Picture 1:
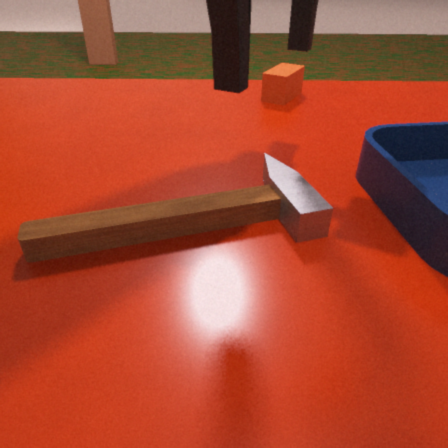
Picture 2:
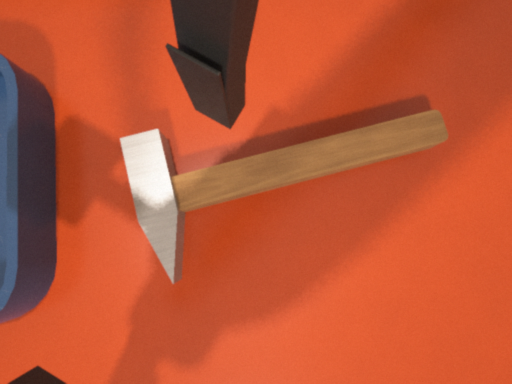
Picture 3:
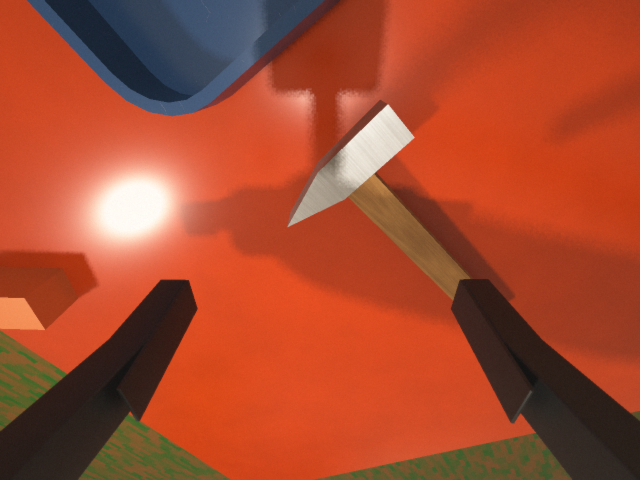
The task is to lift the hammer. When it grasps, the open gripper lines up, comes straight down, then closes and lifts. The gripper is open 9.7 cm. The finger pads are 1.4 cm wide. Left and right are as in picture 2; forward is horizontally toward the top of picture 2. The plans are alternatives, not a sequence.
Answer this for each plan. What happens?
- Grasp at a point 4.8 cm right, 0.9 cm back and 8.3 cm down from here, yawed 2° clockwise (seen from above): A finger hits the hammer on the way in.
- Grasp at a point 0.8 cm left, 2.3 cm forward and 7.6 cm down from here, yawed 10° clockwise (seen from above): It's held firmly, and lifts cleanly.
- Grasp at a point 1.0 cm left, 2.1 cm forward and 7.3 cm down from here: It's held firmly, and lifts cleanly.
